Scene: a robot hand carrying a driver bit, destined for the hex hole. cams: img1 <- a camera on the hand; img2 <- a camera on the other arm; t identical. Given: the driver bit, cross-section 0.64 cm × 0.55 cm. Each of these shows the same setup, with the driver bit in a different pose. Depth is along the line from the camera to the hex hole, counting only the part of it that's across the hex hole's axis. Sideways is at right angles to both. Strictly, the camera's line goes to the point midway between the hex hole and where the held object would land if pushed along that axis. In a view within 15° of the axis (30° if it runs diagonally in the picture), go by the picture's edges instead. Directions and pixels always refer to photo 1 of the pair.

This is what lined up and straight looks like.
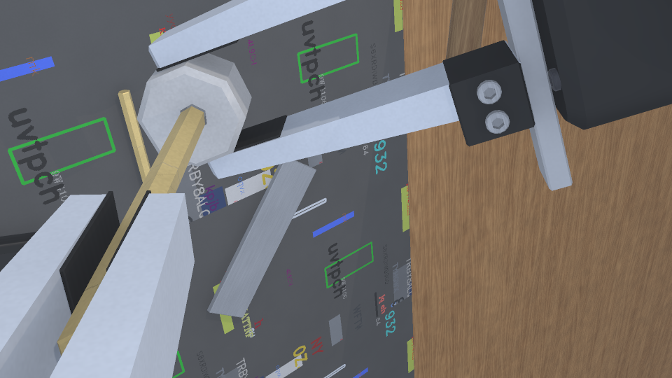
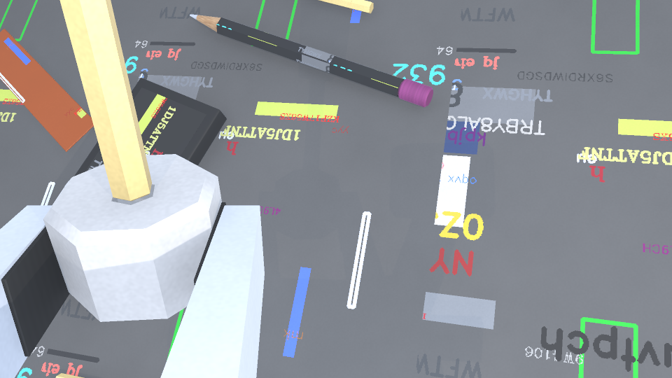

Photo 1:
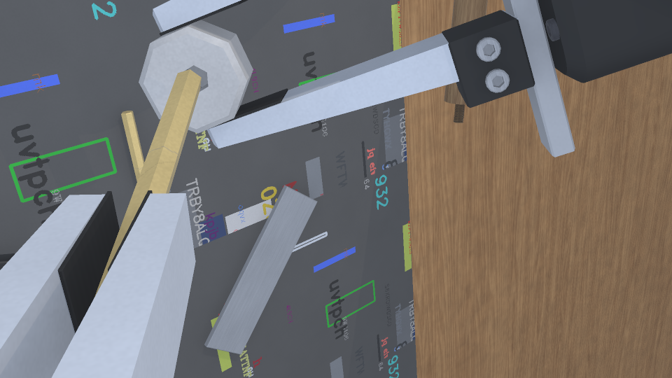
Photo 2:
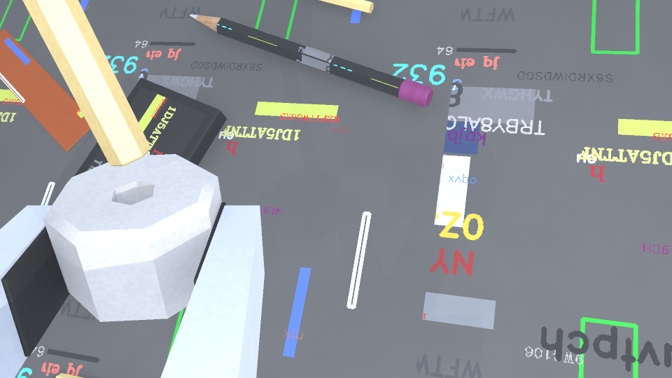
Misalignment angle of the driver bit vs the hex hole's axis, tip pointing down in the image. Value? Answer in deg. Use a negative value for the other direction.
-18
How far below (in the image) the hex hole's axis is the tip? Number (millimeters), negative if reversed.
-1.2
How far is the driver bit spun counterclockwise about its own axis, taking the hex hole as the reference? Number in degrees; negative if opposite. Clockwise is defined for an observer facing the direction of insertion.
-13
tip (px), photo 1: (189, 80)

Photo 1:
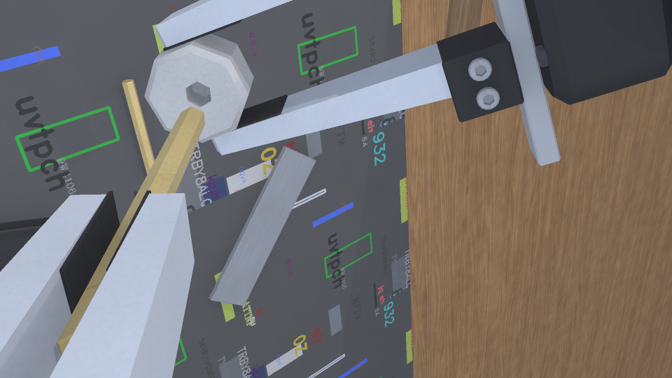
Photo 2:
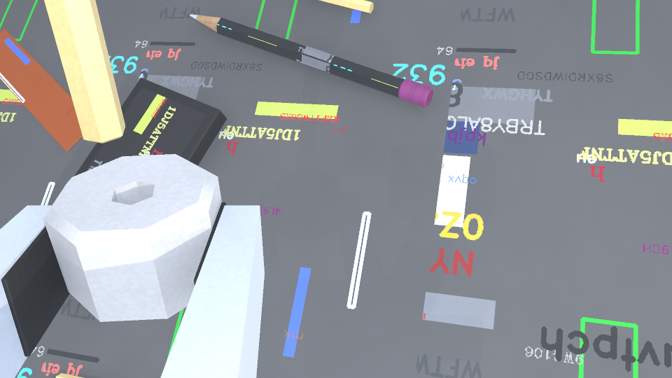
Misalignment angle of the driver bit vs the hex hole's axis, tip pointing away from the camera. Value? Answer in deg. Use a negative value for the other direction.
0
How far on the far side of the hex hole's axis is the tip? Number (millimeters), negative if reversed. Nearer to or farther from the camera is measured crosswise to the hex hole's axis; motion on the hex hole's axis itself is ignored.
2.0
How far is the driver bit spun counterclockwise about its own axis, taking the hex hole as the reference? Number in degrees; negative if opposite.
0
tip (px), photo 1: (193, 117)

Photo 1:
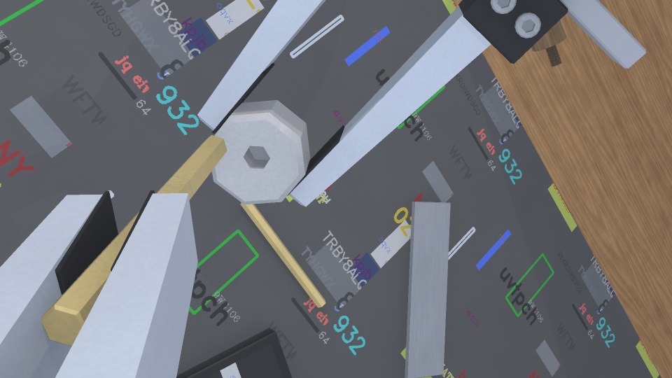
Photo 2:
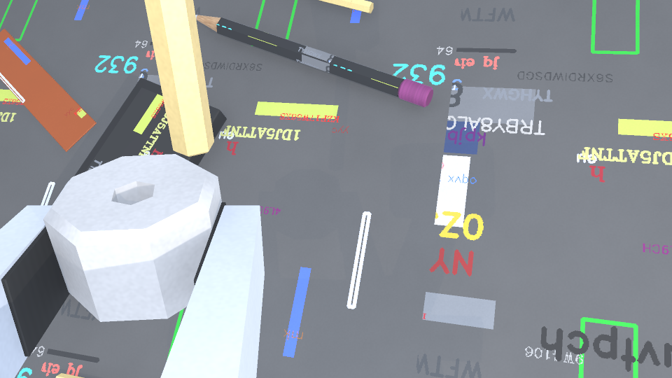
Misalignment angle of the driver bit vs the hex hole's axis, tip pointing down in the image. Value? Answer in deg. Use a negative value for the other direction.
0
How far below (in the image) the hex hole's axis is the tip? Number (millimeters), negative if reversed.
-4.8
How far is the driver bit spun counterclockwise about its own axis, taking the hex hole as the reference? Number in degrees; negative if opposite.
-15
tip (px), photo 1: (215, 146)

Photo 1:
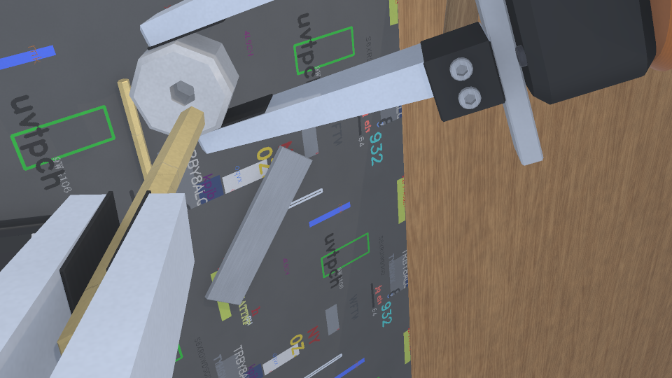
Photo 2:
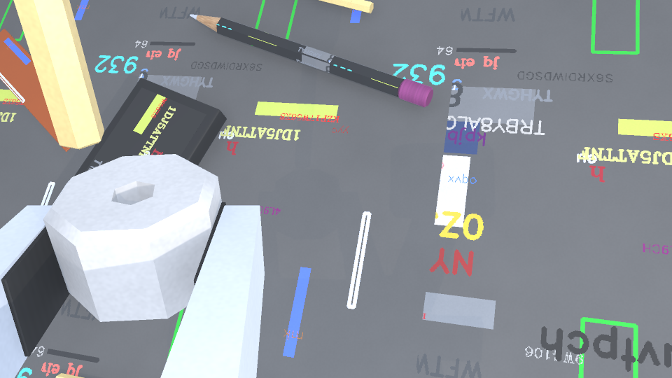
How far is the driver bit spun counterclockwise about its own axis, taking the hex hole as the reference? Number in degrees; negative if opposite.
0
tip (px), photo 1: (193, 117)

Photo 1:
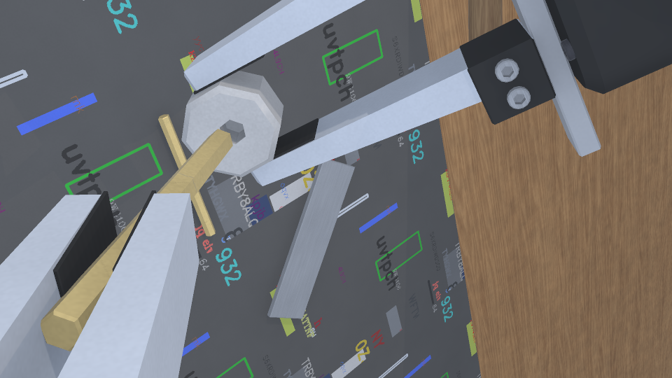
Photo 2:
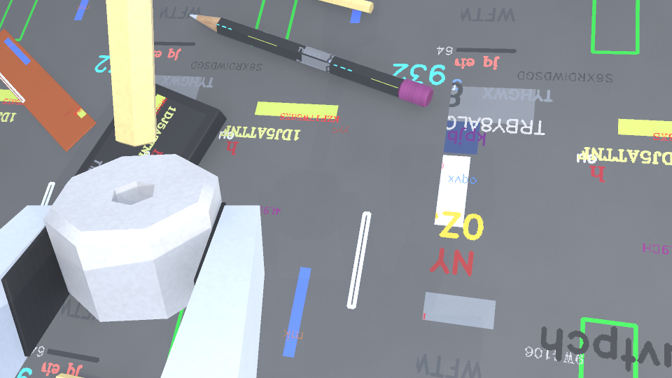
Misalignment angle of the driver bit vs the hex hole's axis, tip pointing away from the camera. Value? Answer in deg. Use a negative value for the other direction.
4
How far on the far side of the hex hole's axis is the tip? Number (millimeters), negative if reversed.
-1.1
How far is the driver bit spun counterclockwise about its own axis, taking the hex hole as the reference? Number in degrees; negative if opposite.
1
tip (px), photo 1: (221, 140)
